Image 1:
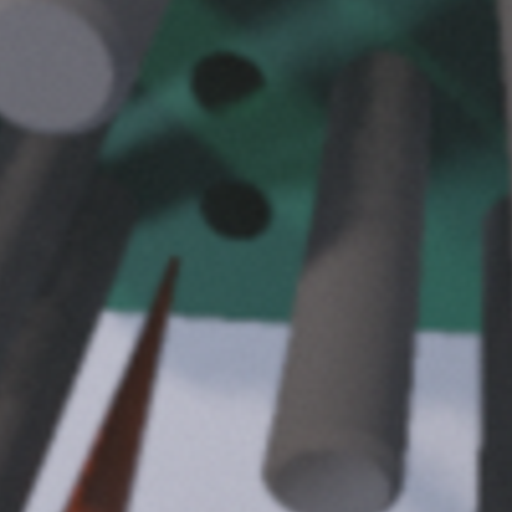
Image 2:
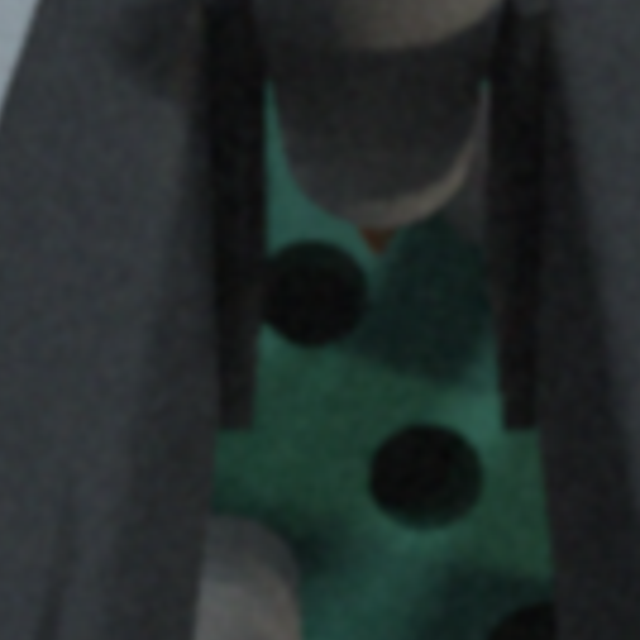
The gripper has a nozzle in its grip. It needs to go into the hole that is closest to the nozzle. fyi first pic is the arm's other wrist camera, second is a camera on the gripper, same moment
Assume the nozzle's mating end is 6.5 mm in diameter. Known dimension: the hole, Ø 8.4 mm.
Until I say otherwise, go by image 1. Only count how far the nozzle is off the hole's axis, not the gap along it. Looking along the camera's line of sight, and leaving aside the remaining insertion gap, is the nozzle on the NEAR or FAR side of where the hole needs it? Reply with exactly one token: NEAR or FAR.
FAR
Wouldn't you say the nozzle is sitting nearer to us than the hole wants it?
No
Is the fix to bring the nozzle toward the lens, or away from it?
Toward the lens, 2 mm.
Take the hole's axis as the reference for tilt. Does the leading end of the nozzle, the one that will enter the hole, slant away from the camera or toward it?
toward
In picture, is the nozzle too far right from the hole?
No
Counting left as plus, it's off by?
5 mm
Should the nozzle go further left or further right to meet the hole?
right
